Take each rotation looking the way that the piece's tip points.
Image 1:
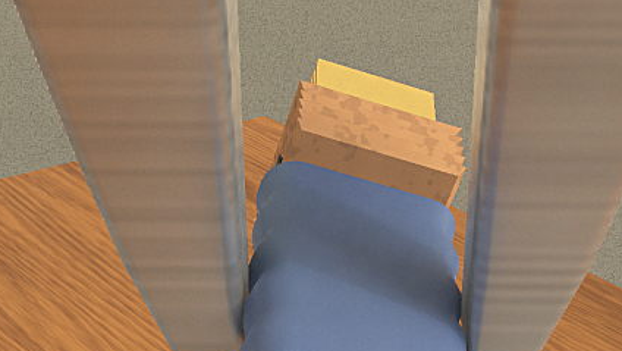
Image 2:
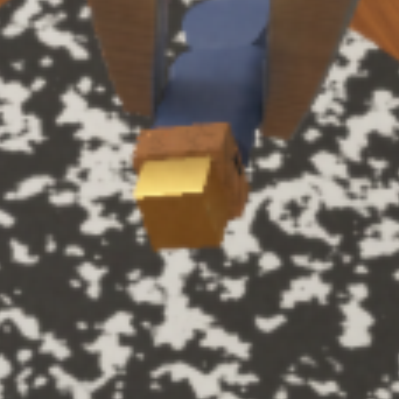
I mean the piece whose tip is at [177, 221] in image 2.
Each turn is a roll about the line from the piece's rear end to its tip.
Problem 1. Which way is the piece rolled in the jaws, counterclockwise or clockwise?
Clockwise
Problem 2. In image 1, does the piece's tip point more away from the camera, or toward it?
Away
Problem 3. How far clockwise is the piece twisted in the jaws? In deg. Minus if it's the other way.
18
